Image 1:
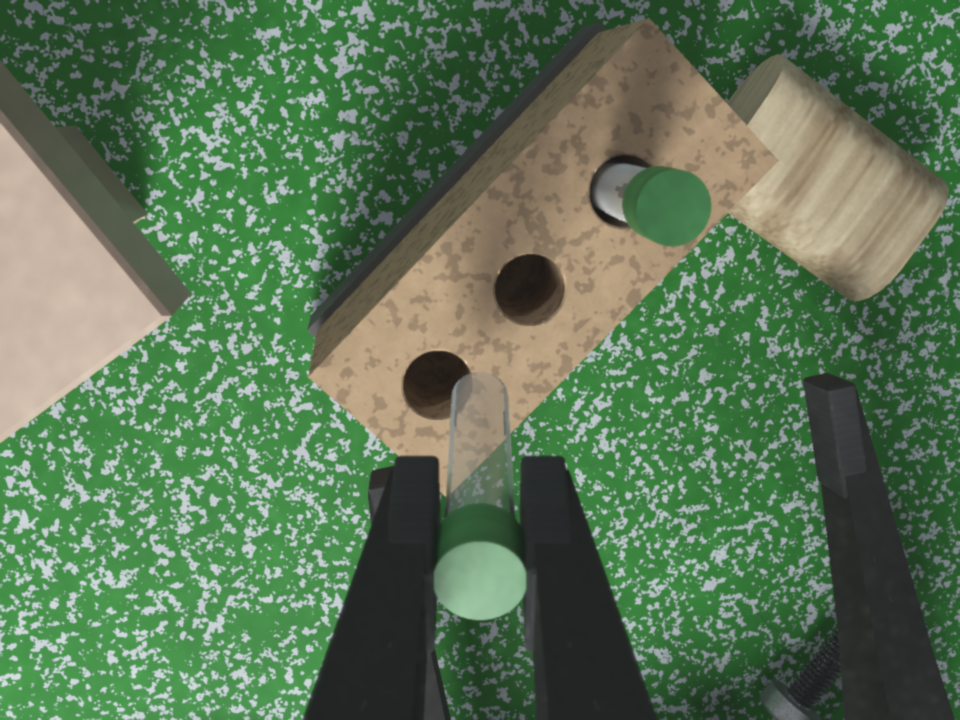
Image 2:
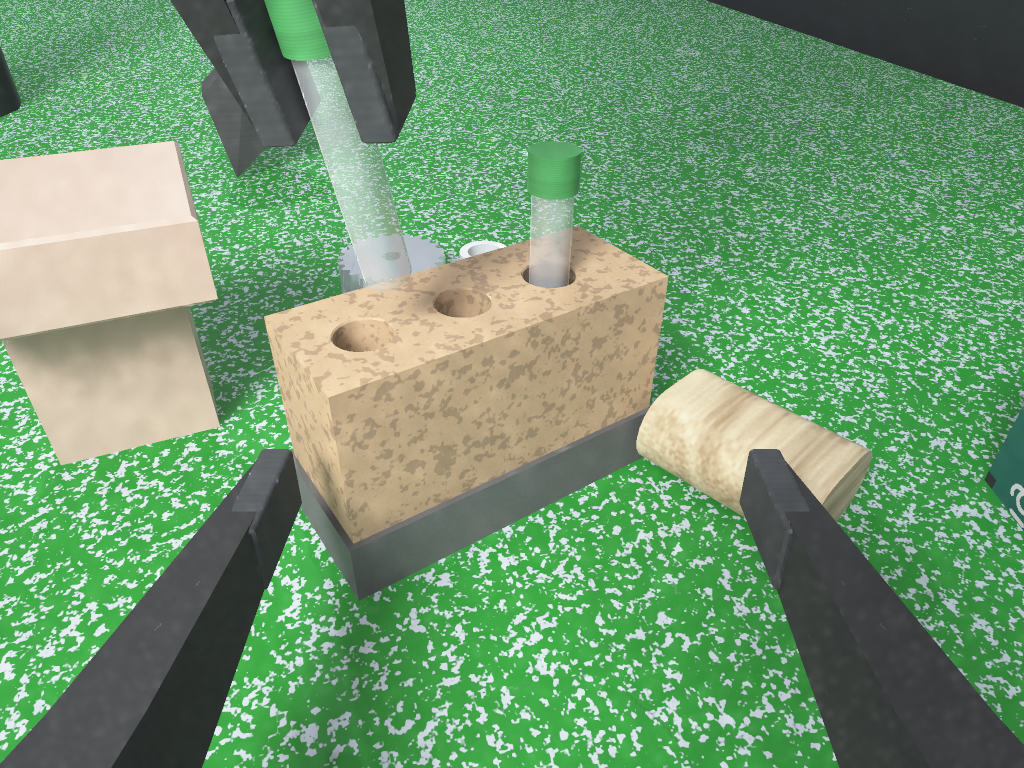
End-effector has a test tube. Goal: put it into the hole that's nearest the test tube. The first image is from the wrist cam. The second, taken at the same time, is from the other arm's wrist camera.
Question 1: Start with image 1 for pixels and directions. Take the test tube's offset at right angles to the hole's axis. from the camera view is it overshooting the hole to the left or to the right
to the right
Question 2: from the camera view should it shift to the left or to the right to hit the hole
to the left
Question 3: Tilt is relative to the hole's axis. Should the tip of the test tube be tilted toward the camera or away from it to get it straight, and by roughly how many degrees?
Away from the camera, 7.0°
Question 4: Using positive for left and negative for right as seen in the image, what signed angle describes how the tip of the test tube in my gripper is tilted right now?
-8.8°
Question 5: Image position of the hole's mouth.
x=438, y=384
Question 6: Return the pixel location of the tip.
x=479, y=395
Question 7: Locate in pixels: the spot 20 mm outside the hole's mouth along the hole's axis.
x=447, y=418
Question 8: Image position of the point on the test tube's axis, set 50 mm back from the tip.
x=479, y=573
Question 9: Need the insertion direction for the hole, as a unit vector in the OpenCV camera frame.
[-0.11, -0.24, 0.96]
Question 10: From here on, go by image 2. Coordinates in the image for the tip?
x=389, y=277
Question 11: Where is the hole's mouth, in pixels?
x=363, y=334
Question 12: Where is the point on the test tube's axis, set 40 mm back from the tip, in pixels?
x=324, y=65
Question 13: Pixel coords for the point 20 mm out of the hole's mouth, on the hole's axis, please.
x=351, y=242
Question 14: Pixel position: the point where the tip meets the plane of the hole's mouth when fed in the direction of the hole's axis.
x=394, y=333
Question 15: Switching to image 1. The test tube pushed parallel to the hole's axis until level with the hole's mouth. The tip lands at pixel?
x=472, y=375
